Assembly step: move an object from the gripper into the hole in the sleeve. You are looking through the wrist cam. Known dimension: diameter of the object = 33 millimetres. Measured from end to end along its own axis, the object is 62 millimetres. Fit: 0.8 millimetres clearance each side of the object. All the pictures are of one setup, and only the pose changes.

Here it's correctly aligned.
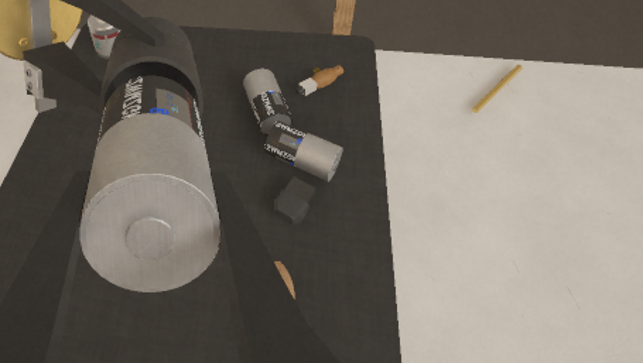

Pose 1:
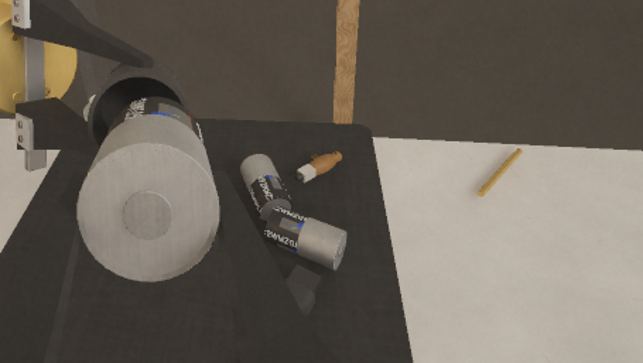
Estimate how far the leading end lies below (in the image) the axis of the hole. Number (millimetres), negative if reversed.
5

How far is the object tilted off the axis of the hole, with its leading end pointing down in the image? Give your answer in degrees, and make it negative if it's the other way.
0

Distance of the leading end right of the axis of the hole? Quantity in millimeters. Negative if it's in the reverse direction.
6
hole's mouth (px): (139, 123)

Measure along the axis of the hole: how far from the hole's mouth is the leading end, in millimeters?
Can't tell exactly from nearly end-on: probably 0 to 18 mm. A side view would settle it.

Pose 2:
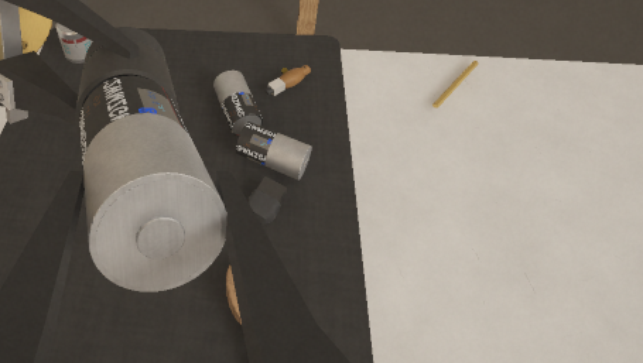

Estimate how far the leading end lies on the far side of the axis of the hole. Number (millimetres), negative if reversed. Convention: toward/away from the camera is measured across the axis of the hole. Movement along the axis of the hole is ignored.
-5

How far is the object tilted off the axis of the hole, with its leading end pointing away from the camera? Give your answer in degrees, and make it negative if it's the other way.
0

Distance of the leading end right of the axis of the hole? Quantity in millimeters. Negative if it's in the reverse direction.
0
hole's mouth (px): (127, 118)
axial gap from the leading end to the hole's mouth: 11 mm

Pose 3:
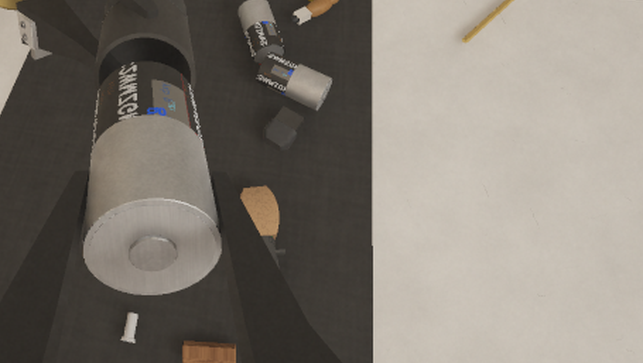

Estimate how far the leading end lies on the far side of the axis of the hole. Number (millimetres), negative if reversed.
-2

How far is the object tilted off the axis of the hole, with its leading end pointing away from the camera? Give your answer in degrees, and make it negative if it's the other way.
0

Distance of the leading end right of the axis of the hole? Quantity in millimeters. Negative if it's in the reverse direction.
0
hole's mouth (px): (144, 78)
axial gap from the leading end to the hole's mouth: 19 mm
